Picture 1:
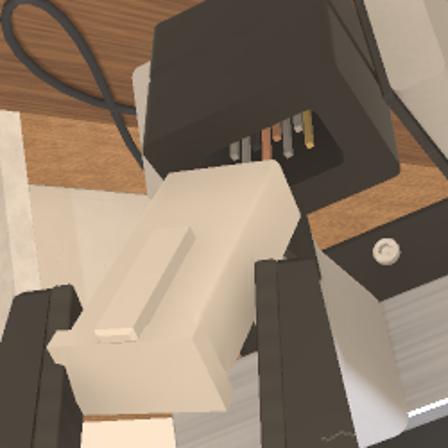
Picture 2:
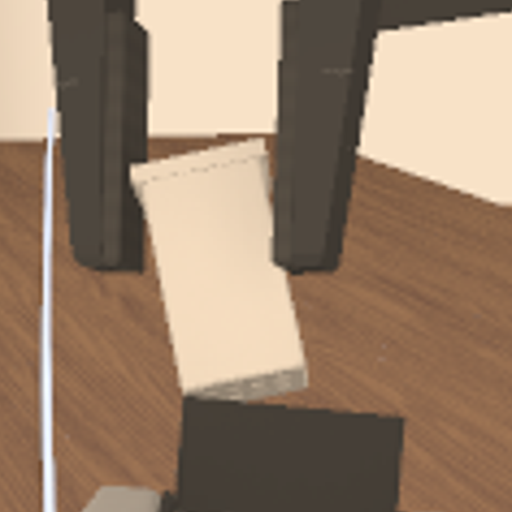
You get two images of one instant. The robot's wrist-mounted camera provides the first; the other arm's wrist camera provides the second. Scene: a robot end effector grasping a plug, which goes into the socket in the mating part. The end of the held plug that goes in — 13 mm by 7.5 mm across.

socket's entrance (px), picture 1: [272, 160]
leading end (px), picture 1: [233, 194]
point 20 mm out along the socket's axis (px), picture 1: [280, 305]
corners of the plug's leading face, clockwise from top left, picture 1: [165, 171], [278, 157], [303, 217], [192, 229]
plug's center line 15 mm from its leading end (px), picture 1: [180, 293]
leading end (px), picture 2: [247, 390]
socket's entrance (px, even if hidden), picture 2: [289, 417]
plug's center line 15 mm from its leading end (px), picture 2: [220, 260]
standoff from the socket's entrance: 2.4 mm
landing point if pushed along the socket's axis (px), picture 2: [245, 413]
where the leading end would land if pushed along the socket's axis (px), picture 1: [233, 178]
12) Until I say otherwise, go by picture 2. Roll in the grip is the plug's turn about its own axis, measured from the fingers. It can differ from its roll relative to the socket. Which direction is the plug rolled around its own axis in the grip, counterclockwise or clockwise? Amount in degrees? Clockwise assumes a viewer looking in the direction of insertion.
12 degrees counterclockwise
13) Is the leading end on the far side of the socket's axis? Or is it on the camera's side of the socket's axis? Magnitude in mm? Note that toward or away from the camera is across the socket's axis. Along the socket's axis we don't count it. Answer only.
0.3 mm to the camera's side
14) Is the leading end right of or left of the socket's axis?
left
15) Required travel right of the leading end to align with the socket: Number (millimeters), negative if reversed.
4.7
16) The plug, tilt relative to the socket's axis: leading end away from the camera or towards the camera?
towards
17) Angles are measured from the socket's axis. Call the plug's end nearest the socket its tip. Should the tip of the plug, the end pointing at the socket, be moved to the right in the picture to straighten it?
No
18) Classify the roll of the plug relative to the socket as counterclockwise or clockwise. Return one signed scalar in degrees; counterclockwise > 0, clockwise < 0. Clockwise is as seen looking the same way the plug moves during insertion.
-7
